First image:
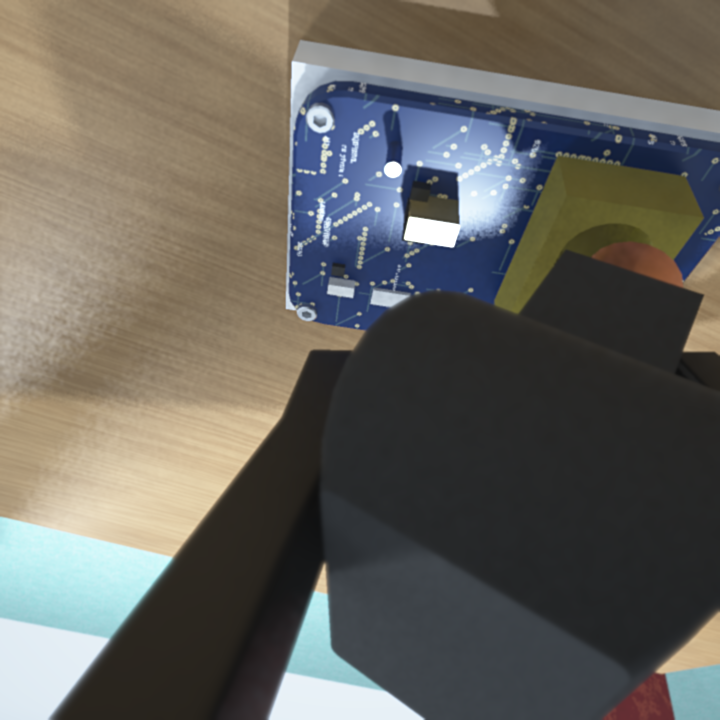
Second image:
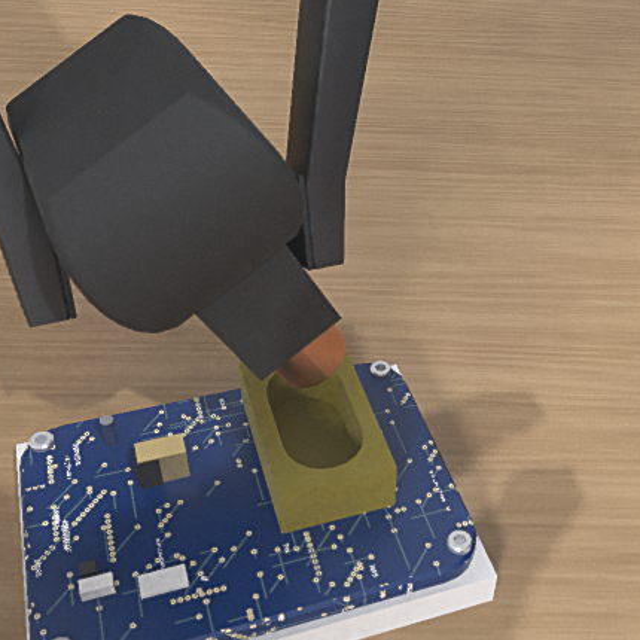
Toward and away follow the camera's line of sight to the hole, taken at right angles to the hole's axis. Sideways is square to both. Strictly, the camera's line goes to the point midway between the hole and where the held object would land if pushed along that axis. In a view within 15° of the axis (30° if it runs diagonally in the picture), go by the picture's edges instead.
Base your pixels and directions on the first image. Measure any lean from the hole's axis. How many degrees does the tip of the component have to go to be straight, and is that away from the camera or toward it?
19°, toward the camera
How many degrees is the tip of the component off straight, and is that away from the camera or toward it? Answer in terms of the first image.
19°, away from the camera
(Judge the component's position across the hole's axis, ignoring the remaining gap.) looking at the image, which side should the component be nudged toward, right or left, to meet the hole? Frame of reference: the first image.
left
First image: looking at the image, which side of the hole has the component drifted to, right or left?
right
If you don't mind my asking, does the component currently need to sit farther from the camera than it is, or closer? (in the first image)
farther
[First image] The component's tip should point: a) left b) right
a
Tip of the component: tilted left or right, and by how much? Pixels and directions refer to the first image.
Right by 22°
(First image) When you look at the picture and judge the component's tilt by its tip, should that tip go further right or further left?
The tip should go further left.
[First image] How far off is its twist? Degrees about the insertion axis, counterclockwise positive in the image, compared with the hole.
+9
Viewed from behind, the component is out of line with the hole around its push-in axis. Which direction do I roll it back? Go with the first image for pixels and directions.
Clockwise
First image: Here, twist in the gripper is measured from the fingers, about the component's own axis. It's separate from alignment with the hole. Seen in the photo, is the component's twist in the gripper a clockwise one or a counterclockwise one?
It's a clockwise twist.
